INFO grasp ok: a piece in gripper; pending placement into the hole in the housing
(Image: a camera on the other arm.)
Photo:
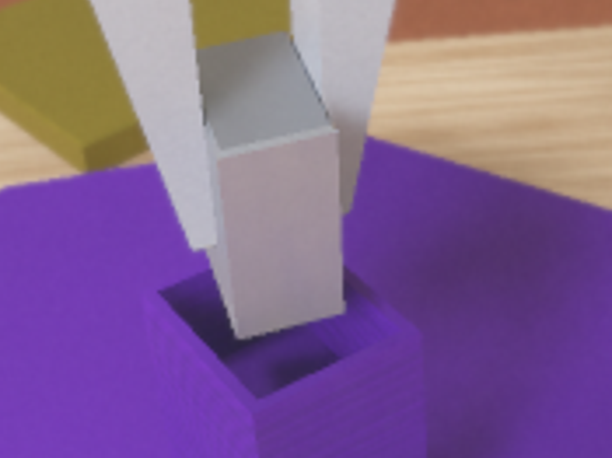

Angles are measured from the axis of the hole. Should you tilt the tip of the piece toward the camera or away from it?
toward
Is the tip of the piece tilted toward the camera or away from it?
away
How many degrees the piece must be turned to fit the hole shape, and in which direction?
16° counterclockwise
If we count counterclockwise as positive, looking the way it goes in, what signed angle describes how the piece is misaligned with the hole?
-16°
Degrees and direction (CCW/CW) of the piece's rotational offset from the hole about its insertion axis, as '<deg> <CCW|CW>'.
16 CW
